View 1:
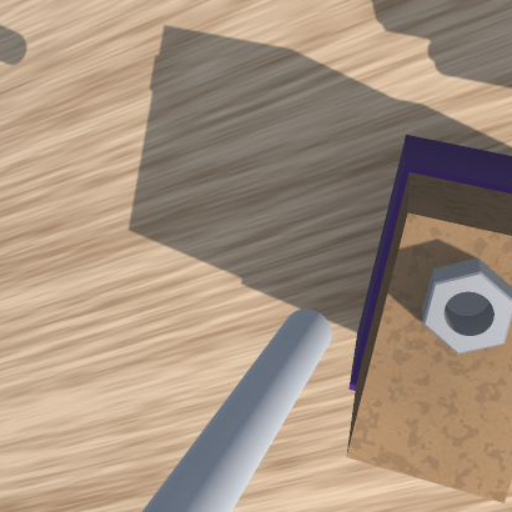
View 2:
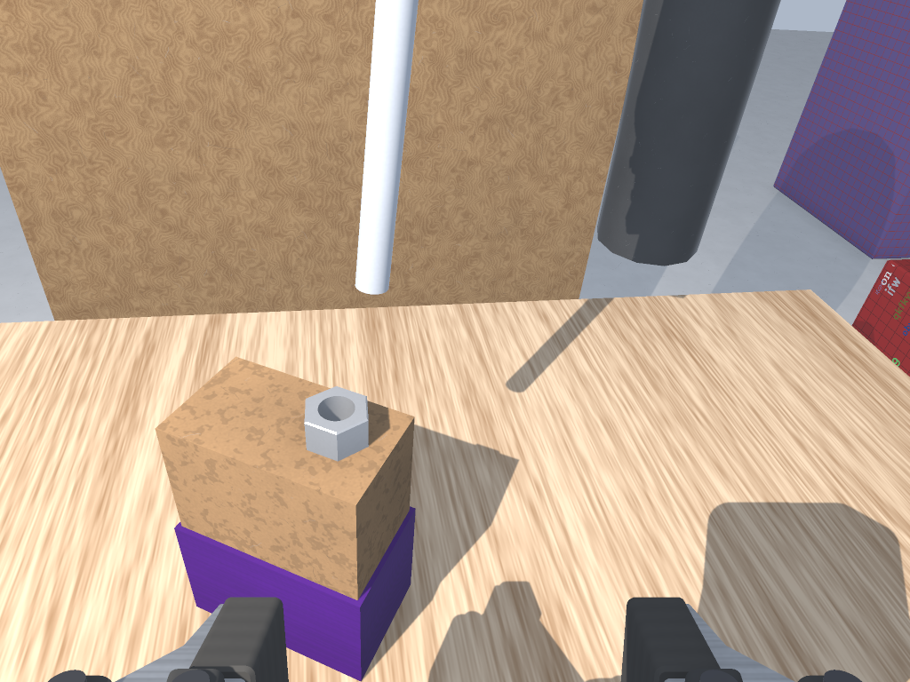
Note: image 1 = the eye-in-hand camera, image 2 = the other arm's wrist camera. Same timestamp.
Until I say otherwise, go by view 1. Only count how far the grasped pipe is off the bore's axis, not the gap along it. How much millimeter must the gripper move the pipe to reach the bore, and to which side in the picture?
29.1 mm to the right
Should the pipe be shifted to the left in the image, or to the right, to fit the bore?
It should be shifted to the right.
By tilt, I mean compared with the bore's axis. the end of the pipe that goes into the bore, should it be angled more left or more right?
left
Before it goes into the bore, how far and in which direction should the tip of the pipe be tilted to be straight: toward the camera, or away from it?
3° toward the camera
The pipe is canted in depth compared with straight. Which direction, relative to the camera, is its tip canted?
Away from the camera
